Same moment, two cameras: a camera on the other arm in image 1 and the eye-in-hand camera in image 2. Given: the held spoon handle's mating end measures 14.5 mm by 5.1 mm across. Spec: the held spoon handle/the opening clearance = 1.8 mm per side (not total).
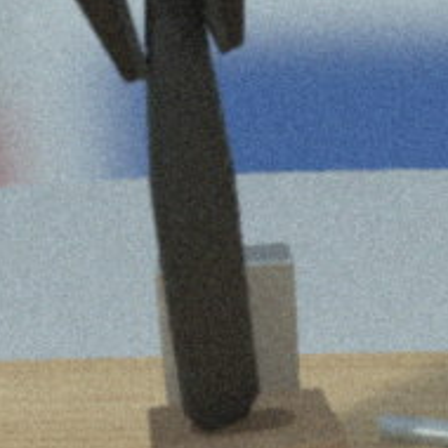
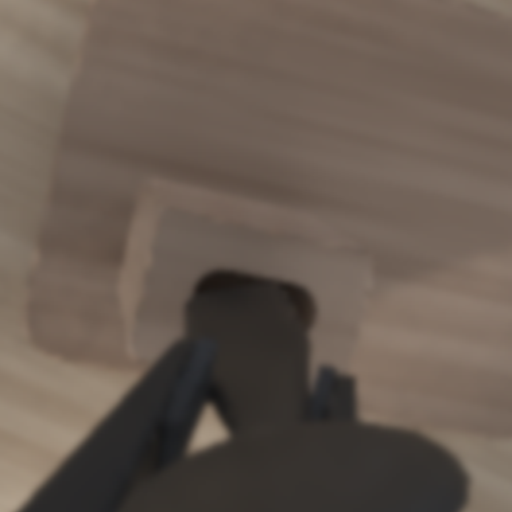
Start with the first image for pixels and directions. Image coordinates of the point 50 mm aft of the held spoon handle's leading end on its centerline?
[186, 129]
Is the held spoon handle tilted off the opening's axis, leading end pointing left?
no
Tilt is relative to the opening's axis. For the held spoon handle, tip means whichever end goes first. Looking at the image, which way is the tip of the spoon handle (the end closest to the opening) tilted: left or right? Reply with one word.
right
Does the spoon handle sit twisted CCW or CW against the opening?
It sits twisted 22.4° CCW.
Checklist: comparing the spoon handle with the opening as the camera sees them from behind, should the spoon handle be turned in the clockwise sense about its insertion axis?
Yes
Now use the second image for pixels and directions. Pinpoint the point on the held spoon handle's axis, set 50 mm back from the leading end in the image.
[253, 367]
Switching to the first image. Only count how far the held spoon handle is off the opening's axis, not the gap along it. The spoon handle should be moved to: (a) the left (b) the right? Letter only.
b
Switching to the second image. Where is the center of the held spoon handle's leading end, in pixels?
[234, 301]
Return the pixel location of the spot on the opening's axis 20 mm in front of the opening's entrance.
[272, 327]
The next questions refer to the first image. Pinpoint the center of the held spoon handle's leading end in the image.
[224, 422]
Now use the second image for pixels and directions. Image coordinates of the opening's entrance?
[255, 305]
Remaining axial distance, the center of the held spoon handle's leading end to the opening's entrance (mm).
0 mm
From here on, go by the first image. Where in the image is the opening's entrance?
[242, 421]
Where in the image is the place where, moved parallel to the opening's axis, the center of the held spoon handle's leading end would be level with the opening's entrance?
[225, 424]
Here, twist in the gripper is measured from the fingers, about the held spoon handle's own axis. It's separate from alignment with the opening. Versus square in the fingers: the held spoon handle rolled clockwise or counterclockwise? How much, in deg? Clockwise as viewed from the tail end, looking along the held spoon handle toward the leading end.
counterclockwise, 21.9°
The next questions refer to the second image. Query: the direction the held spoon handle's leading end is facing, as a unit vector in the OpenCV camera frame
[-0.29, -0.15, 0.95]
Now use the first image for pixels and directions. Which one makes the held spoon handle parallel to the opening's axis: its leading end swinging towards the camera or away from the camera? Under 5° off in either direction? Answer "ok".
ok
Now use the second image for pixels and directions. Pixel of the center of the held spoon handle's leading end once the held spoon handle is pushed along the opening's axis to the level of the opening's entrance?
[234, 300]
